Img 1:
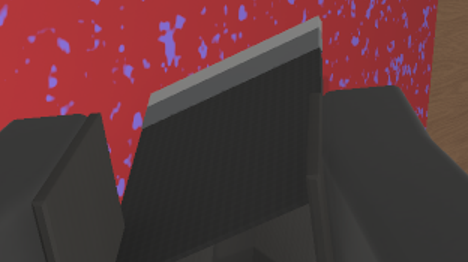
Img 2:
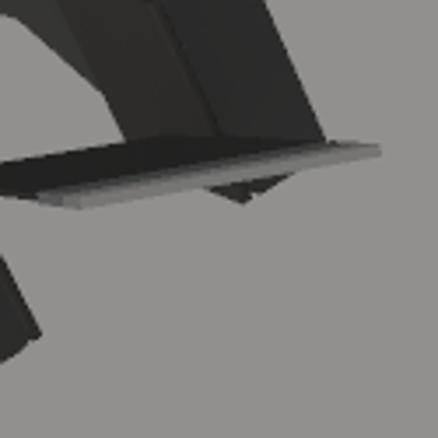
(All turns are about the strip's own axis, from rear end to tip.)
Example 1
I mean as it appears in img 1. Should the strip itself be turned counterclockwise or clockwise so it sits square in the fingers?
clockwise
